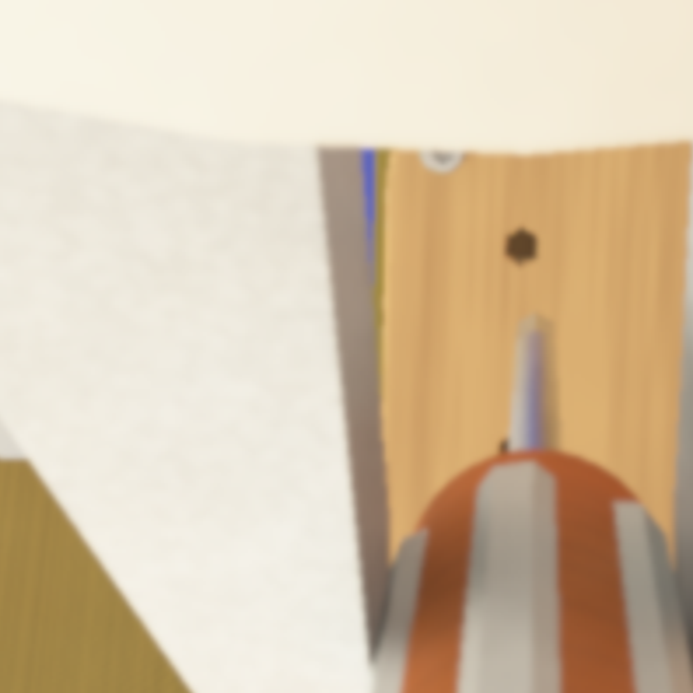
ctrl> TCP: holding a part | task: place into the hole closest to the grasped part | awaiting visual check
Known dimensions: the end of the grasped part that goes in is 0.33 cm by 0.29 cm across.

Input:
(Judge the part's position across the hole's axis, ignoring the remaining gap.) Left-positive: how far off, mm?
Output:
3 mm
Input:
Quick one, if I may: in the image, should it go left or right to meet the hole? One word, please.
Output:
right
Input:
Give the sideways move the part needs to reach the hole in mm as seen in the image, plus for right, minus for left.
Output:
+3 mm
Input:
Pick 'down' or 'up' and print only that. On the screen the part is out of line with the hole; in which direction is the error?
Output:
up
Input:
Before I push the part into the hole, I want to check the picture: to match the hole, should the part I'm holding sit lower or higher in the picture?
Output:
lower
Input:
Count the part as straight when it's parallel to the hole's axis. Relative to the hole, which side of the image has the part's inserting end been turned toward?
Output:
Right
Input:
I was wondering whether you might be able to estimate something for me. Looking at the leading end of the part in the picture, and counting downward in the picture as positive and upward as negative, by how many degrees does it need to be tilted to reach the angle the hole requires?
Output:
-3.2°
